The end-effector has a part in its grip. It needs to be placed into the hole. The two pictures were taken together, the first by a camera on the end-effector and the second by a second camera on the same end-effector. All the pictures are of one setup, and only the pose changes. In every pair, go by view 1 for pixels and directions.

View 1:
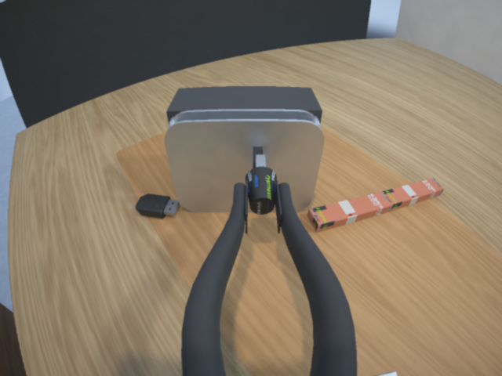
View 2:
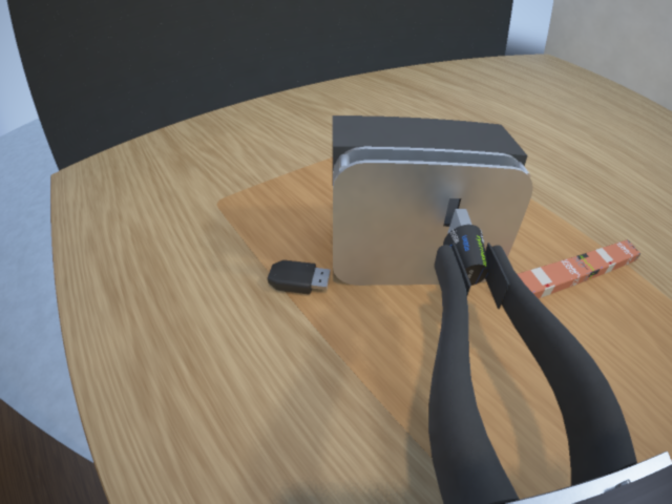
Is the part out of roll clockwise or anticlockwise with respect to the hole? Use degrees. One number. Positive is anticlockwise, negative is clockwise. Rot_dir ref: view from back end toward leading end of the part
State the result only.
0
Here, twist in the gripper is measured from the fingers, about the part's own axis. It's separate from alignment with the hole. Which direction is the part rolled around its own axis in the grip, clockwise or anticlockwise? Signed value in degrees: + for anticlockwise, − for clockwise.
0
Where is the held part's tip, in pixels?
[260, 163]

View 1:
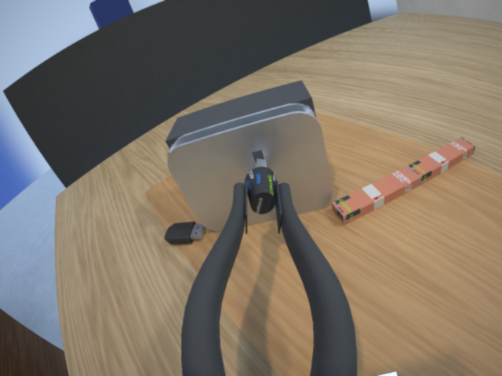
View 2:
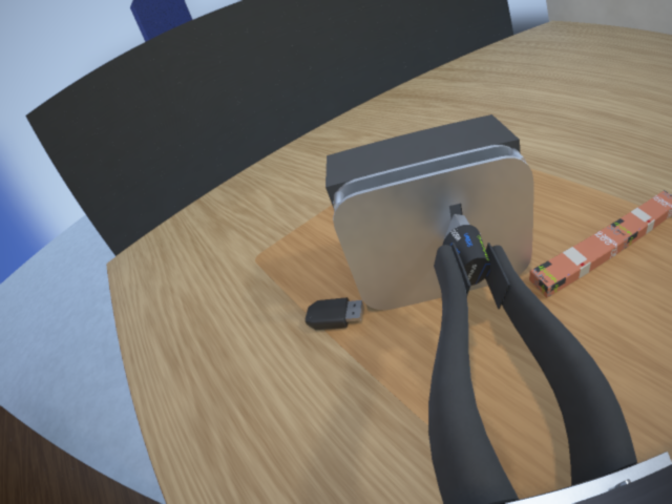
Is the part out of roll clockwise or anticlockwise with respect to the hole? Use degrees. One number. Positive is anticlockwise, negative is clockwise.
-26
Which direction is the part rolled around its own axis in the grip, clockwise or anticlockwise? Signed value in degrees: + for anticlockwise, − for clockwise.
-9
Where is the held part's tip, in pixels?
[258, 169]

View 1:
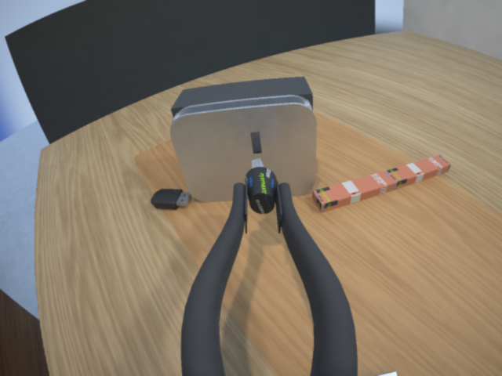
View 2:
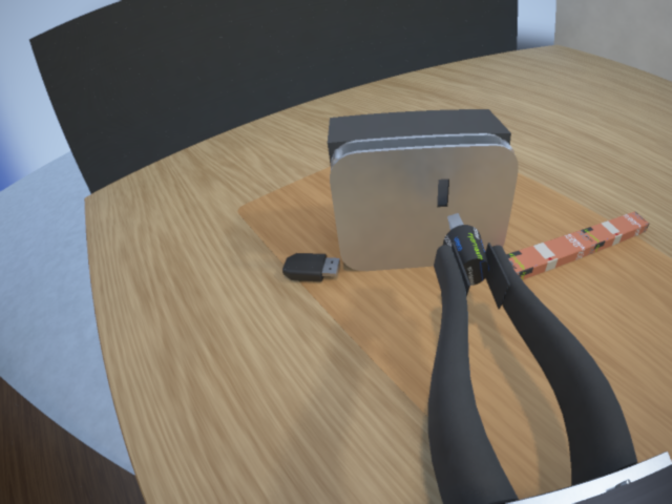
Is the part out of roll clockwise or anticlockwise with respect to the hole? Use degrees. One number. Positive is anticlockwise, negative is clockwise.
14
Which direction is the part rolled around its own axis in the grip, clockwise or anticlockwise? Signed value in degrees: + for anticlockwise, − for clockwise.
21
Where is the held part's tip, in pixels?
[260, 169]

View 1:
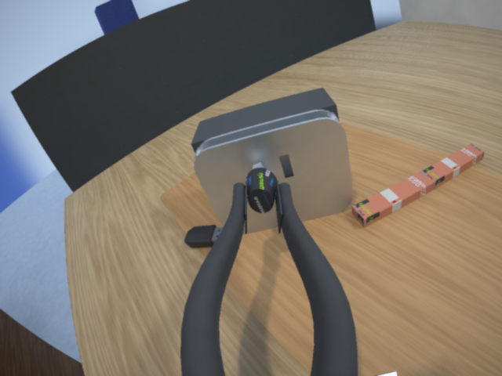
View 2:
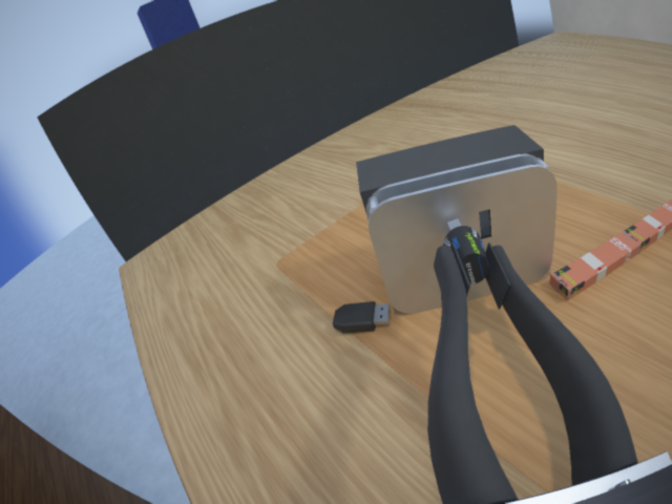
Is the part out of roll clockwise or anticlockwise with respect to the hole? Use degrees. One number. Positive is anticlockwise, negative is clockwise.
8
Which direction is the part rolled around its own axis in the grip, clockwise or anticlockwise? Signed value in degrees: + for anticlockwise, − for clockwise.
25
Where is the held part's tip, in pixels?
[262, 174]
